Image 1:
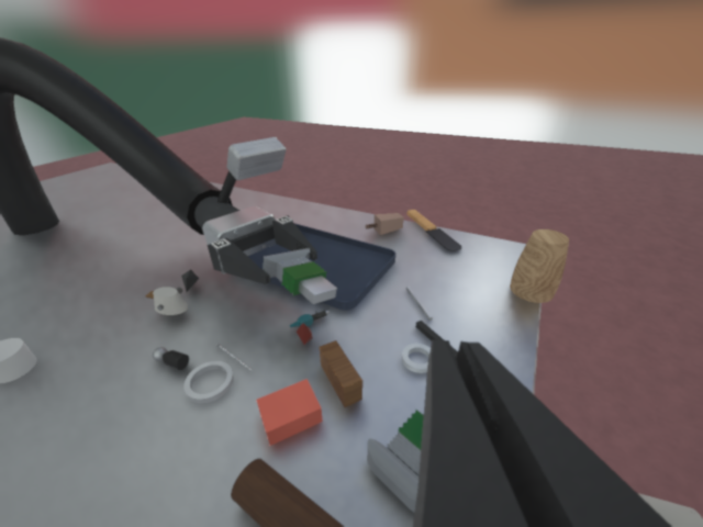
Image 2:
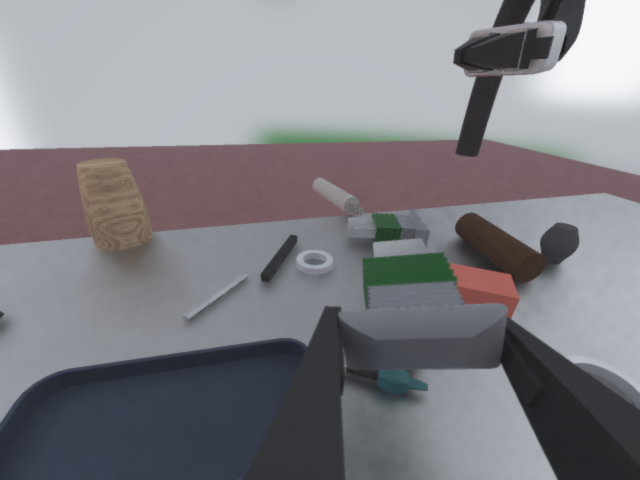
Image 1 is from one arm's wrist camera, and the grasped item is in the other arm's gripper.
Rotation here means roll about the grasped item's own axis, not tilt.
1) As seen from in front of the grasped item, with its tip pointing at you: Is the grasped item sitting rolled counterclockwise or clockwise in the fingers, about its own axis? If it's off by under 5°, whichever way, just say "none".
clockwise
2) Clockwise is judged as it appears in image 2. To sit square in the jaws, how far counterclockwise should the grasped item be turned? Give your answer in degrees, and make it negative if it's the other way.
-11.1
